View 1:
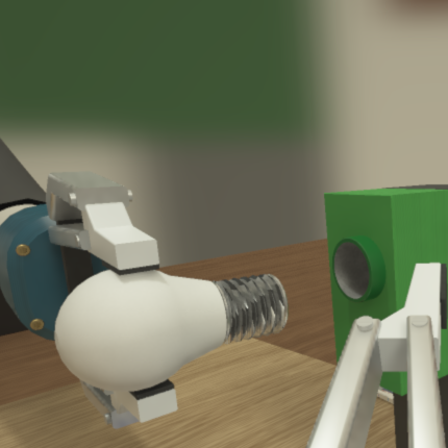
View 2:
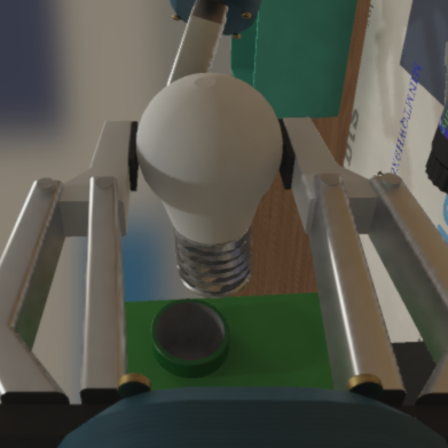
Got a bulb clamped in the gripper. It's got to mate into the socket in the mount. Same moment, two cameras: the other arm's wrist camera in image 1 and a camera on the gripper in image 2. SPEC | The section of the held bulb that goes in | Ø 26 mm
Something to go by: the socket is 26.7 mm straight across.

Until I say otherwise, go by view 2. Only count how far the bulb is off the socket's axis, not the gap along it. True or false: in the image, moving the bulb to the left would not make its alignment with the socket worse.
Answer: True
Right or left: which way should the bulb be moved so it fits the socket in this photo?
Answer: left
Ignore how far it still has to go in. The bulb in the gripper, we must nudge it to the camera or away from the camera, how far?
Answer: Away from the camera, 3.6 mm.
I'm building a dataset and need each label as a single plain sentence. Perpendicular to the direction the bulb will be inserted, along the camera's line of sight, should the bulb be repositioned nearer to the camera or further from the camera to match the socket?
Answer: It should be repositioned further from the camera.
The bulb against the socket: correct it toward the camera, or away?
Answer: away
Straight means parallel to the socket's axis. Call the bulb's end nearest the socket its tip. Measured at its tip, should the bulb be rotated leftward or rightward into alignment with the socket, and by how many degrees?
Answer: Leftward, 3°
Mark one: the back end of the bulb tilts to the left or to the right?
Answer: left
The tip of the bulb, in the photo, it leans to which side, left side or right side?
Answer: right
